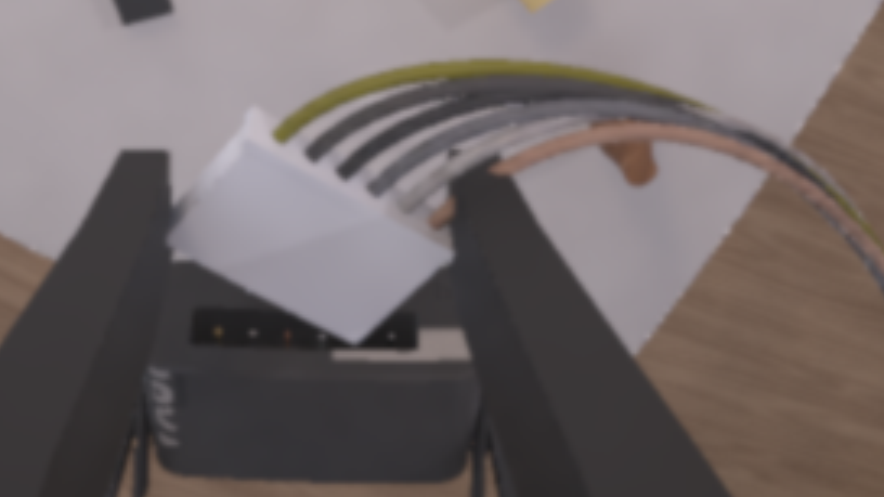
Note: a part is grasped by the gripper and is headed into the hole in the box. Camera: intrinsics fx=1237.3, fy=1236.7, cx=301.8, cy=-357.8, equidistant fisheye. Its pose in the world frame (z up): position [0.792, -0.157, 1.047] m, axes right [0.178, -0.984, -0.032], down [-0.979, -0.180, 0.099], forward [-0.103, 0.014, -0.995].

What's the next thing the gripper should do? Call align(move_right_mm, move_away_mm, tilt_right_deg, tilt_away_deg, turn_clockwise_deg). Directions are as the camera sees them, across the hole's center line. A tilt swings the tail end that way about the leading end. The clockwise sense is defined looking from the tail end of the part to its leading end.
align(7.1, -1.4, -34, -4, -4)
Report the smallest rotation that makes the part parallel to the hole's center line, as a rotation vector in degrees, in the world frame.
[-8, -7, 33]
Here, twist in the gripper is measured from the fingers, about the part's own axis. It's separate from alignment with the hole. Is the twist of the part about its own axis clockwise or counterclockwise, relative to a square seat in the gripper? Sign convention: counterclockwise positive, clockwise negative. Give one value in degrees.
-4.6
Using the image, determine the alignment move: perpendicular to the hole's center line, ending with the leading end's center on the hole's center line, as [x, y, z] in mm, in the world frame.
[0.9, -7.1, 1.0]
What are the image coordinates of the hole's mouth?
[304, 330]
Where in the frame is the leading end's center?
[262, 280]
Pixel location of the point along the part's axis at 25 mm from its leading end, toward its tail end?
[349, 191]
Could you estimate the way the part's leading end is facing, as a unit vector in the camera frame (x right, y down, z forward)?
[-0.56, 0.79, 0.23]
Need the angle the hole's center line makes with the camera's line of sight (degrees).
37.4°
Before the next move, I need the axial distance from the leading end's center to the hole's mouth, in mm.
12.7 mm
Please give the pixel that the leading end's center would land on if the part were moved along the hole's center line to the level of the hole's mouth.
[263, 324]
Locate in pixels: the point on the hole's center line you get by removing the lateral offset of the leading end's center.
[305, 286]
